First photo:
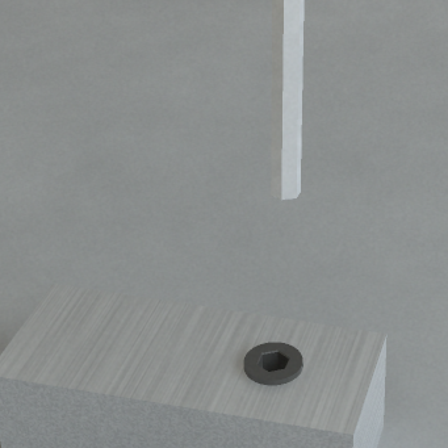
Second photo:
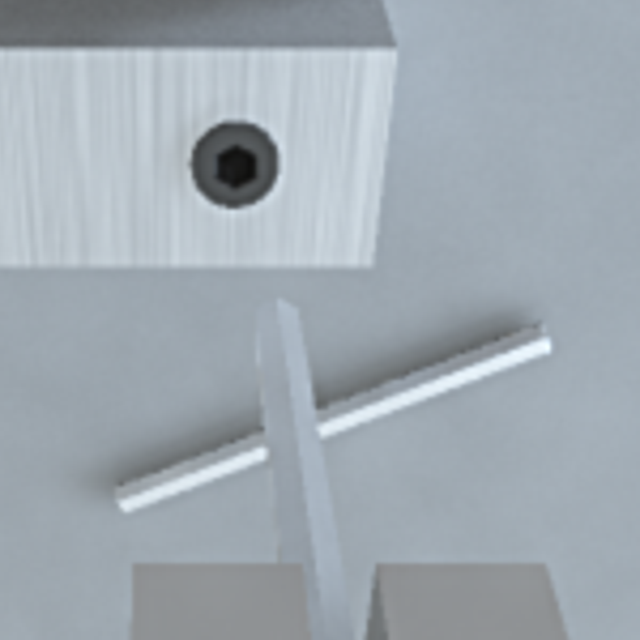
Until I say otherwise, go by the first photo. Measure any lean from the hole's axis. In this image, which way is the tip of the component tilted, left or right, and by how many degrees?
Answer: Left, 2 degrees
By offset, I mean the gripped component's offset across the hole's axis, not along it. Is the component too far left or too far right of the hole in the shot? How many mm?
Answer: Right, 2.7 mm
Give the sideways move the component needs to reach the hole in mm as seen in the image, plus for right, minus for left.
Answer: -2.7 mm
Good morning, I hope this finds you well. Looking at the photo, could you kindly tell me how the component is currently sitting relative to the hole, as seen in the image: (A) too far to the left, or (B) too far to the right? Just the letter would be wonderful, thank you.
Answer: B
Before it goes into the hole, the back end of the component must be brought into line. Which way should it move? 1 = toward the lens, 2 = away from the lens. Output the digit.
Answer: 1
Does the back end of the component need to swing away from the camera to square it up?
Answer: No
